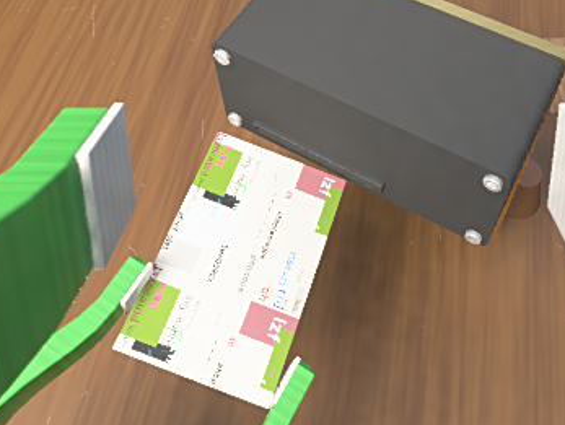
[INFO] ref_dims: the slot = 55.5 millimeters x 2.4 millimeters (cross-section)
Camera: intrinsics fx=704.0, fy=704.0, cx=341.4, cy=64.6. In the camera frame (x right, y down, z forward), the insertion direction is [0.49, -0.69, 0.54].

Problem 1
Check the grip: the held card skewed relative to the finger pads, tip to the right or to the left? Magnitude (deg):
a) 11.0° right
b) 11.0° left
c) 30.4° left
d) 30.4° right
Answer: b

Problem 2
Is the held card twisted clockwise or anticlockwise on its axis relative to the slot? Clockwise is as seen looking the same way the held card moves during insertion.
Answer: Clockwise

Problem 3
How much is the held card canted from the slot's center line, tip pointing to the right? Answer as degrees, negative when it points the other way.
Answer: -11.7

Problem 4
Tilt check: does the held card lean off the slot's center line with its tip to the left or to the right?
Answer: Left

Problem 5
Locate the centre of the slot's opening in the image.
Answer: [315, 157]

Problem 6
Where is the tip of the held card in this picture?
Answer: [282, 156]

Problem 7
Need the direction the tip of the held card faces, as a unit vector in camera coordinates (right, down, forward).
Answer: [0.29, -0.76, 0.58]

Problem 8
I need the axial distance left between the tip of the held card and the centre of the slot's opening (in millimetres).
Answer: 5.6 mm

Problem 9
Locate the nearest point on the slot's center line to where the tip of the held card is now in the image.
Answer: [307, 168]
